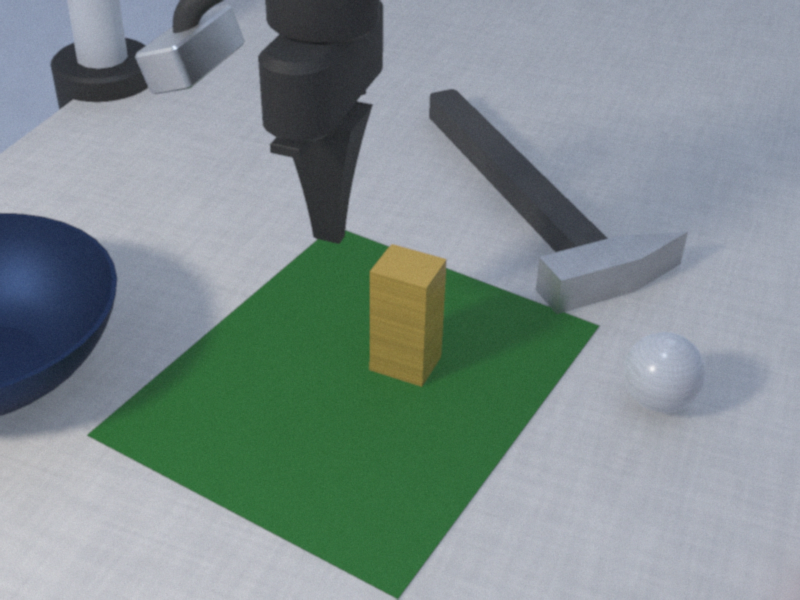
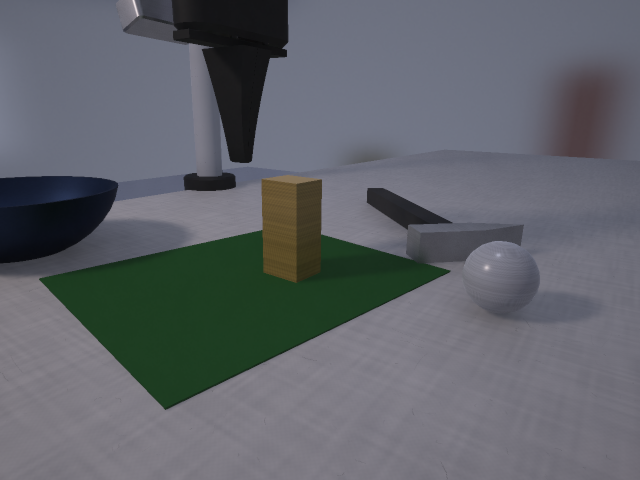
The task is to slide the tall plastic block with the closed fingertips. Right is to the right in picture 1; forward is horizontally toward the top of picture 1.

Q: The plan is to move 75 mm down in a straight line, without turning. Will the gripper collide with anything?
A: No
